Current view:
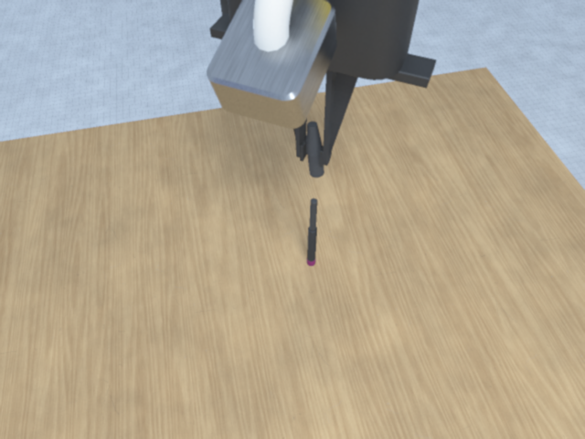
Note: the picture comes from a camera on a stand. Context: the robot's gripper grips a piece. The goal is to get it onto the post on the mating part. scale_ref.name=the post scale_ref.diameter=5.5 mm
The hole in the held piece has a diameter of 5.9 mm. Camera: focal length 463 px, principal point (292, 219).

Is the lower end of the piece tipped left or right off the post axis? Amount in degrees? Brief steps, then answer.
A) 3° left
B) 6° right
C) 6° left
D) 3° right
Lower end at (316, 173)
30 mm back along its center line: (313, 138)
If it were straight, that would be at (318, 141)
The difference has a component of 5.0 px left
At about 1.55 px/mm, that's 5.0 / 1.55 = 3.2 mm
Its tail end leans asin(3.2 / 30) = 6° that way, so its lower end points right
So: B
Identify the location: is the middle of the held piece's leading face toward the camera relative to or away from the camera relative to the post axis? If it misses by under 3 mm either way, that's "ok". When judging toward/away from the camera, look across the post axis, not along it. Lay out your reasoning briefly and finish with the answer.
Lower end at (316, 173), post at (313, 200)
Gap along the axis ≈ 25.1 mm
Pushed straight on, it lands at (315, 196)
Its miss has a component of 4.3 px away from the camera
Scale that way ≈ 1.05 px/mm
Offset = 4.3 / 1.05 = 4.1 mm
So: Away
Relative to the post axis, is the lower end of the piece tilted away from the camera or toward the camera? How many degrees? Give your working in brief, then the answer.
If it were straight, the piece would be seen about 43° from end-on
It's seen about 48° from end-on
Its tail end leans 48 - 43 = 5° away from the camera, so its lower end points toward the camera
So: Toward, 5°
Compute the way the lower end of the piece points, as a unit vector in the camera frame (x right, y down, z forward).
[0.11, 0.67, 0.74]
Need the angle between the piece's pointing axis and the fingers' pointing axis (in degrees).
8°
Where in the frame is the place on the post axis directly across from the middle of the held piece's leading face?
(315, 177)
